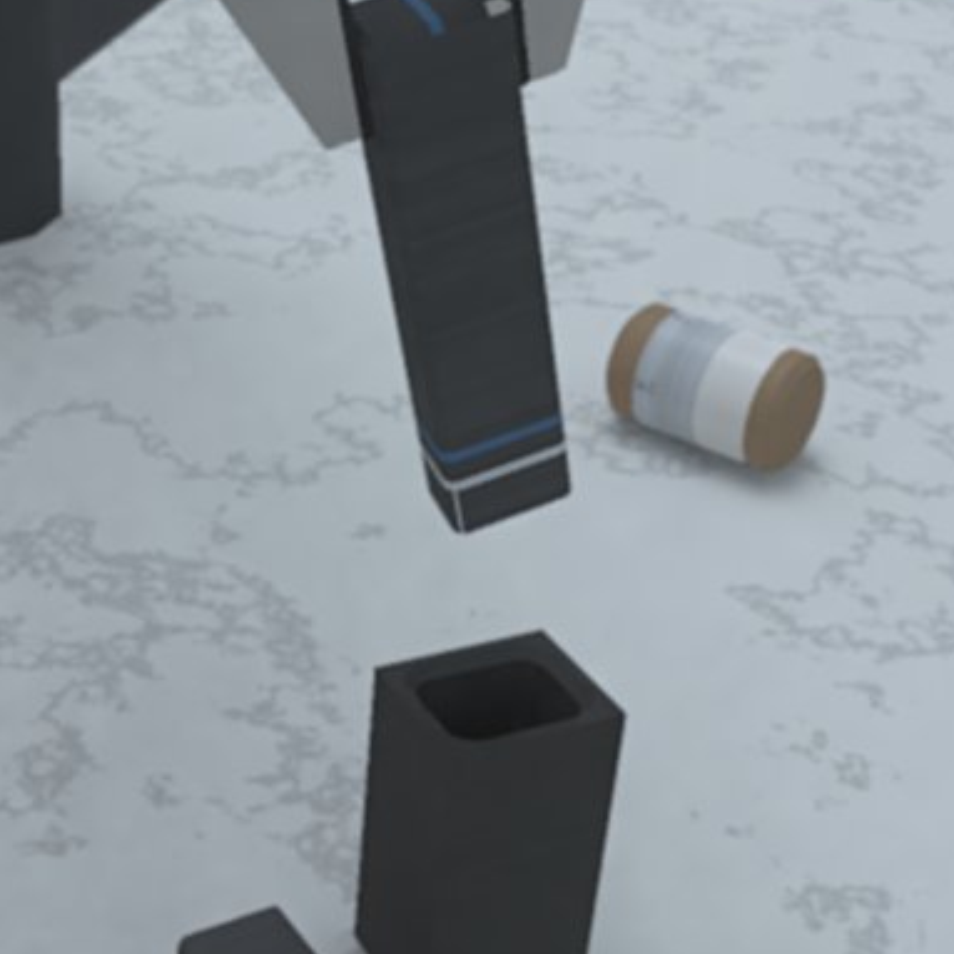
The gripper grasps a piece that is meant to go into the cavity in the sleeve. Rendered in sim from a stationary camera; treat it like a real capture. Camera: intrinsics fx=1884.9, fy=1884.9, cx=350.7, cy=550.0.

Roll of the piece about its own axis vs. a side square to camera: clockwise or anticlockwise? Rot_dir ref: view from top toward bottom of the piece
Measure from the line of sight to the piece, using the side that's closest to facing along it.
anticlockwise
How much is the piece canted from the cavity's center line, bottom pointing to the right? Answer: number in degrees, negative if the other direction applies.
+12
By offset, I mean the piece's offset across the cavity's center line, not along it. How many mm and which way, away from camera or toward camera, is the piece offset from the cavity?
3.7 mm away from the camera.
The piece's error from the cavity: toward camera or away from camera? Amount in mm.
Away from camera, 3.7 mm.
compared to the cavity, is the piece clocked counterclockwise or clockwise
clockwise
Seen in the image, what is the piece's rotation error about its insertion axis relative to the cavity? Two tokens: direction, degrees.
clockwise 7
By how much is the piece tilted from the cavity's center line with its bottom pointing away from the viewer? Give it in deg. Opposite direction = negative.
+13
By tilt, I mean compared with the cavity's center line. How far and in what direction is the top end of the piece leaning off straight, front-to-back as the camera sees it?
13° toward the camera
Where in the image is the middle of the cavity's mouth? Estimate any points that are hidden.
(499, 689)
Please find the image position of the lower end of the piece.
(500, 495)
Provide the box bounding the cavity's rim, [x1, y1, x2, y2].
[406, 645, 592, 737]
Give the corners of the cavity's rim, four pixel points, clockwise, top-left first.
(406, 675), (534, 645), (592, 704), (461, 737)
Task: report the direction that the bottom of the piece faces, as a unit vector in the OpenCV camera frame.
[0.17, 0.73, 0.66]
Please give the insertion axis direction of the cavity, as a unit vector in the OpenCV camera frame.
[-0.06, 0.86, 0.51]
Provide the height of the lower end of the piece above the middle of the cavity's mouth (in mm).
25.8
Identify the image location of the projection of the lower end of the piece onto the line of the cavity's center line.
(520, 512)
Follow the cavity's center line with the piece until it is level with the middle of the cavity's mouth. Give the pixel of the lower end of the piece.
(480, 671)
